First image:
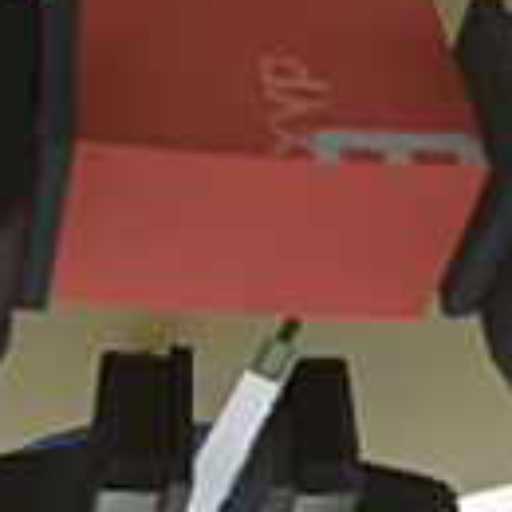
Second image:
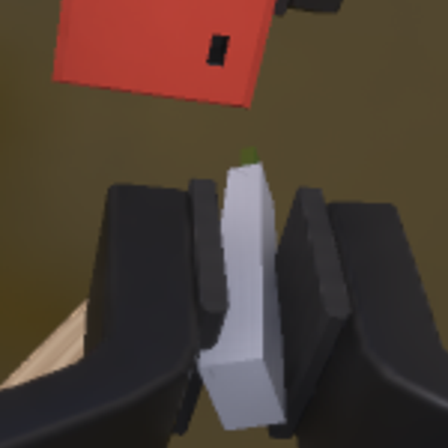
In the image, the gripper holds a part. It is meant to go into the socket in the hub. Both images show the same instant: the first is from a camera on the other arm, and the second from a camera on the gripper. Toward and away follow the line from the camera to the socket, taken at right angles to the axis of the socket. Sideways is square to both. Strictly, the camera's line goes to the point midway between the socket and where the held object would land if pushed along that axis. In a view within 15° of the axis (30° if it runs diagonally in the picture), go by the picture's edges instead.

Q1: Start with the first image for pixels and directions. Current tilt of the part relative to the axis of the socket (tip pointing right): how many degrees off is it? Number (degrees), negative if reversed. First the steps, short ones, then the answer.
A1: Tip at [288, 330]
30 mm back along its center line: [198, 499]
If it were straight, that would be at [222, 496]
The difference has a component of 20.8 px left
At about 9.67 px/mm, that's 20.8 / 9.67 = 2.2 mm
Its back end leans asin(2.2 / 30) = 4° that way, so its tip points right
Answer: 4

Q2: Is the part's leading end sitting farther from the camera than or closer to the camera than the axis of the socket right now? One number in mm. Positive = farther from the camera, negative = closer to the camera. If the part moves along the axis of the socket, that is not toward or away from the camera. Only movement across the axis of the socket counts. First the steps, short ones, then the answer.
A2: The first image: tip at [288, 330], socket at [311, 168]
The second image: tip at [252, 160], socket at [217, 50]
Let g be the gap along the axis, d the offset away from the first image's camera, and s the offset to the right in the first image
s ≈ 2.6 mm
In the first image it looks 14.6 mm out along the axis: 0.74 g - 0.67 d + 0.01 s = 14.6
In the second image it looks 11.5 mm out along the axis: 0.52 g + 0.85 d - 0.07 s = 11.5
Solving: g = 20.7 mm, d = 1.1 mm
Answer: 1.1

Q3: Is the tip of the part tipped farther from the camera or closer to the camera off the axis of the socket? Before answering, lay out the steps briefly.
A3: Tip at [288, 330]
30 mm back along its center line: [198, 499]
If it were straight, that would be at [222, 496]
The difference has a component of 11.2 px closer to the camera
At about 7.76 px/mm, that's 11.2 / 7.76 = 1.4 mm
Its back end leans asin(1.4 / 30) = 3° that way, so its tip points farther from the camera
Answer: Farther

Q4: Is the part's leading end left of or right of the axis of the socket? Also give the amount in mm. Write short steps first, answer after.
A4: Tip at [288, 330], socket at [311, 168]
Gap along the axis ≈ 20.6 mm
Pushed straight in, it lands at [346, 167]
Its miss has a component of 33.6 px right
Scale that way ≈ 12.87 px/mm
Offset = 33.6 / 12.87 = 2.6 mm
Answer: 2.6 mm right
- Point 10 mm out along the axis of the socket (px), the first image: [283, 252]
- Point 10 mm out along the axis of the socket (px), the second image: [221, 97]
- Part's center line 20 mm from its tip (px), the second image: [247, 297]
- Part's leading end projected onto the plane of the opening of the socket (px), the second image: [240, 55]
